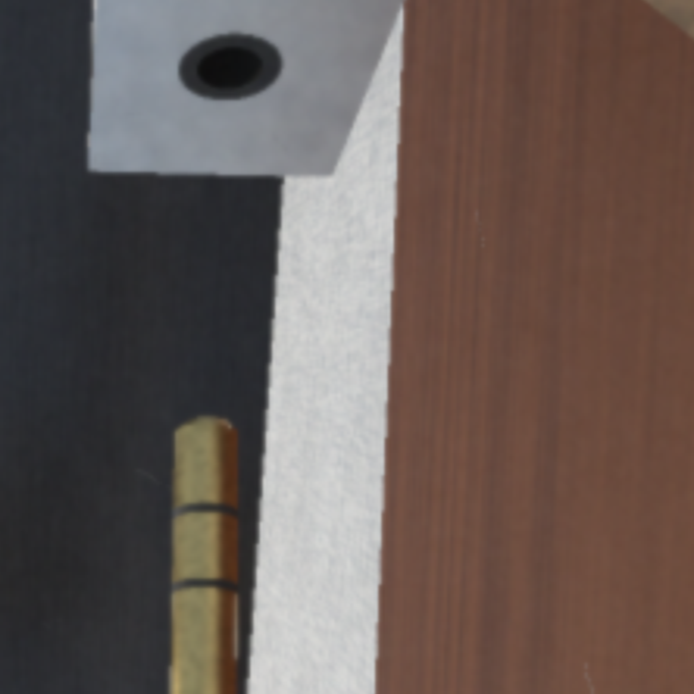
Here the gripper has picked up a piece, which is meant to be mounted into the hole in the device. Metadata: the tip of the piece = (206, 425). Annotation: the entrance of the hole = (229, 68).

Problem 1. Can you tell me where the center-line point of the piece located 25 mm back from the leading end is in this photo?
(203, 670)

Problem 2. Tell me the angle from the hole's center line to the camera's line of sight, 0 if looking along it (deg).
55°

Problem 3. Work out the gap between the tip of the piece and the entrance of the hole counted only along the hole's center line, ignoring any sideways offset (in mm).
38 mm

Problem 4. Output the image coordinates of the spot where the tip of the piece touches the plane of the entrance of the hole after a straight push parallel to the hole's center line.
(209, 80)

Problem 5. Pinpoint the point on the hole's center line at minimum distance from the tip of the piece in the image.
(227, 418)

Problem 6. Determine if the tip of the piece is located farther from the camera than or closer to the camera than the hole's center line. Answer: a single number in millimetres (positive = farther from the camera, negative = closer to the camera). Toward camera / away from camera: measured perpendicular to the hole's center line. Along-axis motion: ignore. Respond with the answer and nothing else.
+2

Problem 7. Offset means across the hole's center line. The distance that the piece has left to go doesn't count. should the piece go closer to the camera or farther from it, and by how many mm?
closer to the camera, 2 mm

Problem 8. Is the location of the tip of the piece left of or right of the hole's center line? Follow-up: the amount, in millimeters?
left, 2 mm

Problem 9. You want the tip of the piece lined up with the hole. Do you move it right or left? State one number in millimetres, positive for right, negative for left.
+2
